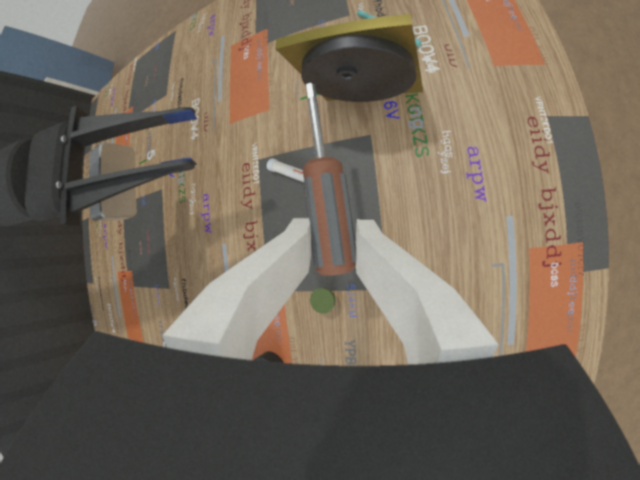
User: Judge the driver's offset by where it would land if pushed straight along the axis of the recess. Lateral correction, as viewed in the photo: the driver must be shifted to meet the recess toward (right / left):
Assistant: Right
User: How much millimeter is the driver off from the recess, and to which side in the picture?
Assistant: 23 mm to the left
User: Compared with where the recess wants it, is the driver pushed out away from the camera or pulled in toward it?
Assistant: Pulled in
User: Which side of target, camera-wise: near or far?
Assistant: Near.
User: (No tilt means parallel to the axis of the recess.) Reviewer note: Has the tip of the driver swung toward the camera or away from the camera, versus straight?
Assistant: The tip has swung 4° away from the camera.
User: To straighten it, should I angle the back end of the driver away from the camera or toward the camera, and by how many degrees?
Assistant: Away from the camera, 4 degrees
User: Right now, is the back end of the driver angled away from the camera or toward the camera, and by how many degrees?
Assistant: Toward the camera, 4 degrees
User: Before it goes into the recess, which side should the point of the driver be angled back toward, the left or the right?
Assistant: It should be angled back toward the right.
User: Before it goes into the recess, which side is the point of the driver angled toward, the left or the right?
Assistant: It's angled toward the left.
